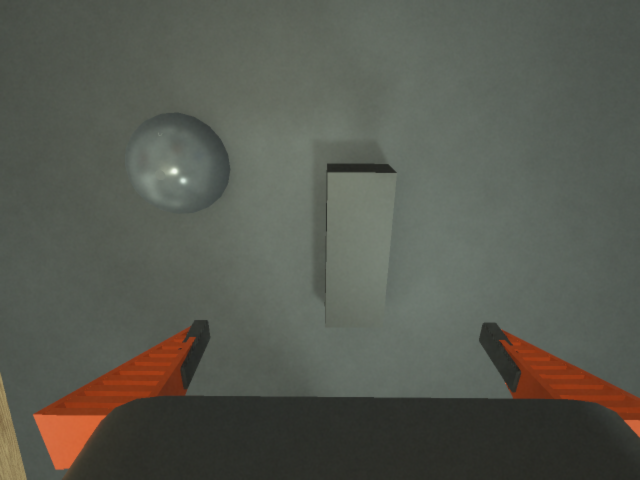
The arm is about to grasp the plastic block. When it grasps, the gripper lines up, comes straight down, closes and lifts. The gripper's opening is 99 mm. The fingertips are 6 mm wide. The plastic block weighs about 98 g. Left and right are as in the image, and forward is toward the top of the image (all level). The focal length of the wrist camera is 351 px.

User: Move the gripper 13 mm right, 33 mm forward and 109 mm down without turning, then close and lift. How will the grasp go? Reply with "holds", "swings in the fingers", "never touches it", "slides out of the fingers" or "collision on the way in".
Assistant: holds

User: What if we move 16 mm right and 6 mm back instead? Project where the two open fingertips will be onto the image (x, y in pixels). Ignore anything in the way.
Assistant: (254, 341) and (520, 344)

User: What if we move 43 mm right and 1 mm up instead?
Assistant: (326, 330) and (598, 333)
